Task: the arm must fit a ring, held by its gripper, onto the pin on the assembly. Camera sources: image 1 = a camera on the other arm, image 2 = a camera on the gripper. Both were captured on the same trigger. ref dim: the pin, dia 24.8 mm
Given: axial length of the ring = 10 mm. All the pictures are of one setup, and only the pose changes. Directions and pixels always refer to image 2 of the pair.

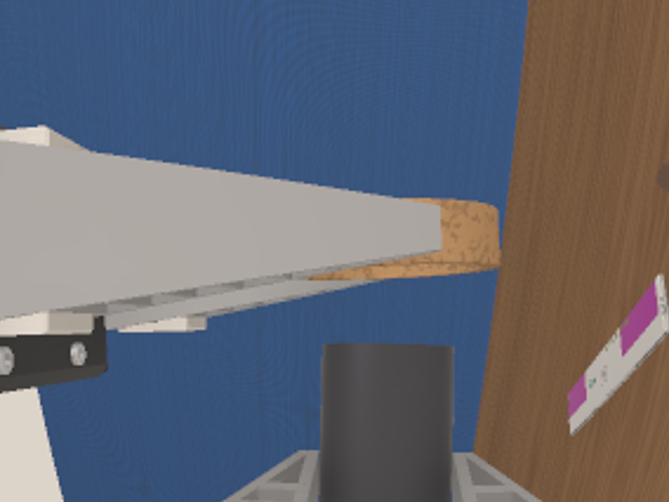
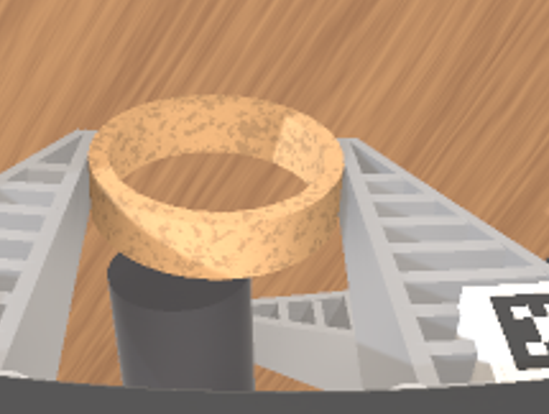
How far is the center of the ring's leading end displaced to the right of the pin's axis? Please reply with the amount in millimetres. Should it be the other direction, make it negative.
6.8

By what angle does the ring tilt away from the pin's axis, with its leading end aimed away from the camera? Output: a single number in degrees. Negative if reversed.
4

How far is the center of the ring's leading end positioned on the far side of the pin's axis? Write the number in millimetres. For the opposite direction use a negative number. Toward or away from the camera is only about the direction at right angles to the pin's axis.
-0.7
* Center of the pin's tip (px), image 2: (178, 268)

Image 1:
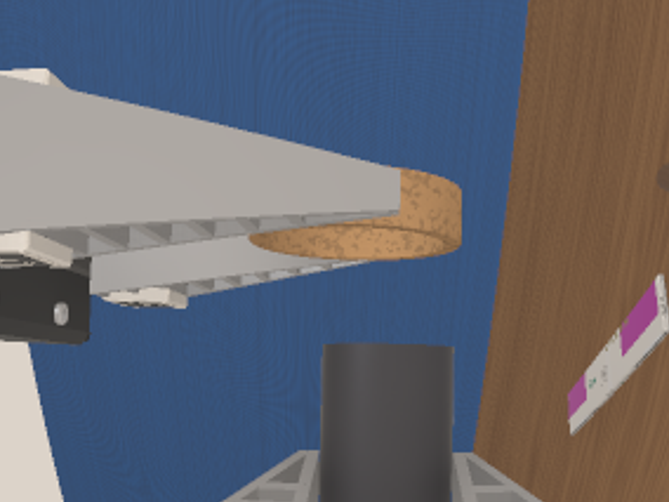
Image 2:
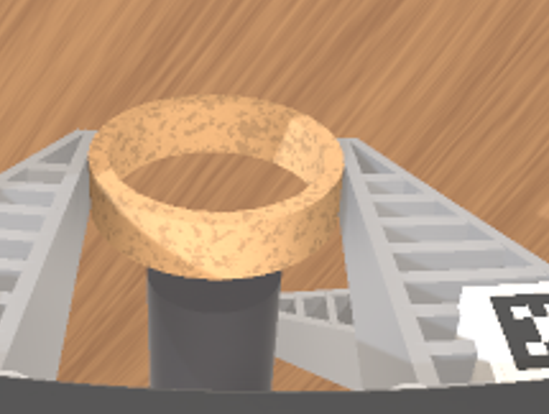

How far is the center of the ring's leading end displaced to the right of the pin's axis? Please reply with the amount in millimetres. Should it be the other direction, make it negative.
-0.3

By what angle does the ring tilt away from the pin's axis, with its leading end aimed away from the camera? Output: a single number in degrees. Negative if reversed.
0

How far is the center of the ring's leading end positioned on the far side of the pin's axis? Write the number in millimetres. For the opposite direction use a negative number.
-6.8
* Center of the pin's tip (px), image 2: (214, 269)

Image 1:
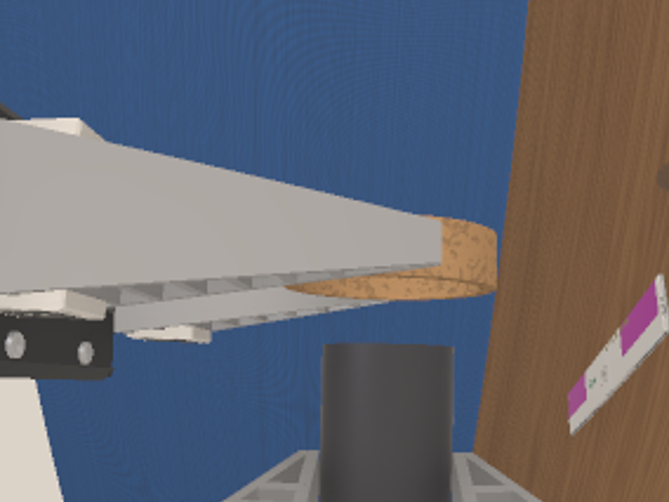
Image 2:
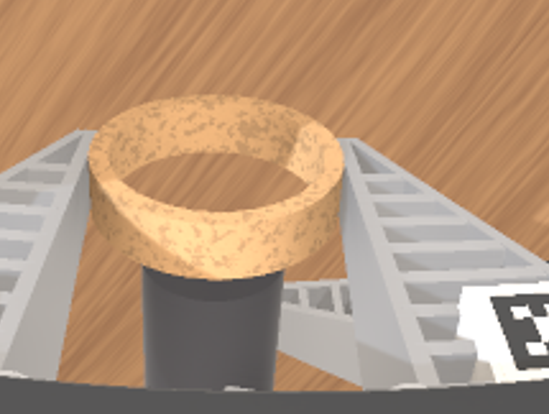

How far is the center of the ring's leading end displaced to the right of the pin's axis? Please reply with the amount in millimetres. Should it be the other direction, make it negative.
0.0

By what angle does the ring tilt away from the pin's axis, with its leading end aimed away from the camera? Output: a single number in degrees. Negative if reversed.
0

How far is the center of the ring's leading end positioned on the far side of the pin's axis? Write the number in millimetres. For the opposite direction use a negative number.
0.0
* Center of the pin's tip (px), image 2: (213, 255)

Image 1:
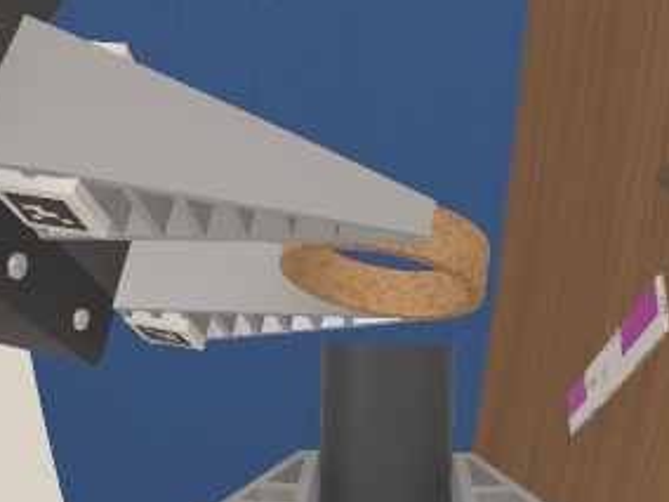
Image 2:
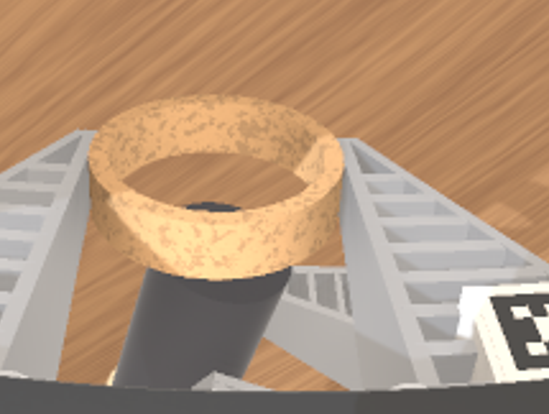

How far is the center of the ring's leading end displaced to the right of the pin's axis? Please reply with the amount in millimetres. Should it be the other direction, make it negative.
-4.3

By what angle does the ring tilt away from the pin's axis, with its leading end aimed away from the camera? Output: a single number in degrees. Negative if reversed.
-6

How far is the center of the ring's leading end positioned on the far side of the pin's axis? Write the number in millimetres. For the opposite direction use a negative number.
-2.8
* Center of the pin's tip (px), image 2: (225, 250)

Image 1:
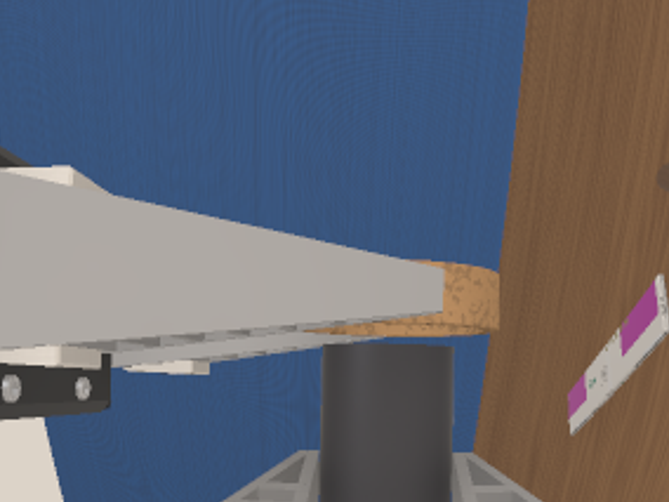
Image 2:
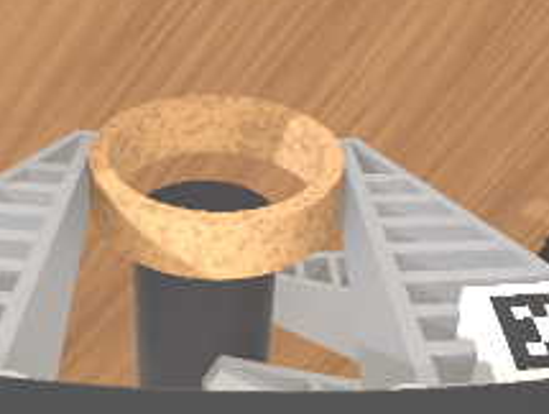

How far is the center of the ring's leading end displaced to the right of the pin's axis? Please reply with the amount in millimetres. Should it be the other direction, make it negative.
1.4

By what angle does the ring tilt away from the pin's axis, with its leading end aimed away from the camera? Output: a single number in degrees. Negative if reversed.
0

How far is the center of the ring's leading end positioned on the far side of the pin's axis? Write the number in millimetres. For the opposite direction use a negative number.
0.3
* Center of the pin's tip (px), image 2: (205, 219)

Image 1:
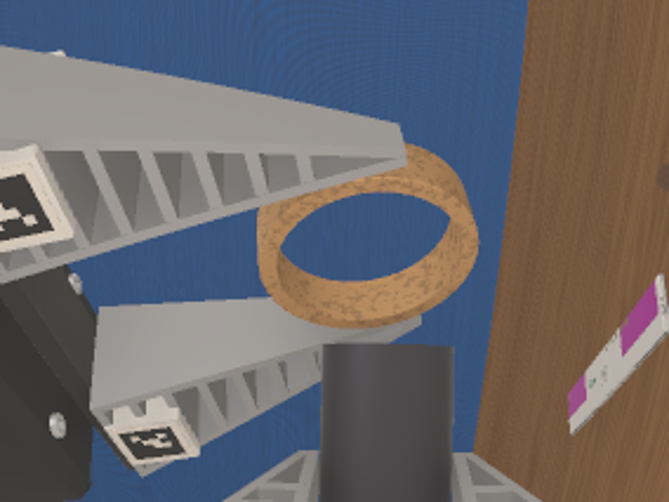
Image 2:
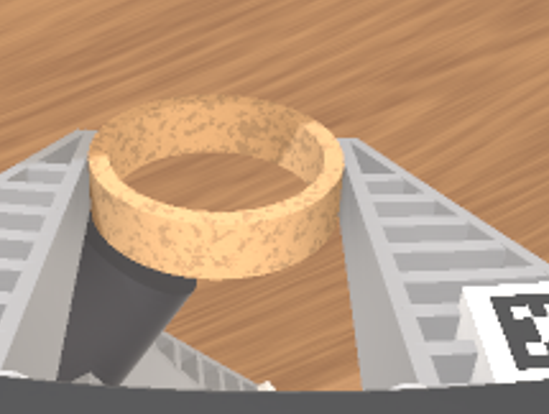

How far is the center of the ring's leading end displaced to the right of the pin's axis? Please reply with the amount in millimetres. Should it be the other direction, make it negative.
6.4

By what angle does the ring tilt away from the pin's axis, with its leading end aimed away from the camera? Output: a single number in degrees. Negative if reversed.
21

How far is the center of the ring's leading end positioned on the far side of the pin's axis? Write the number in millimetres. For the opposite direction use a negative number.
-1.8
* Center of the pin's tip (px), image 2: (136, 246)
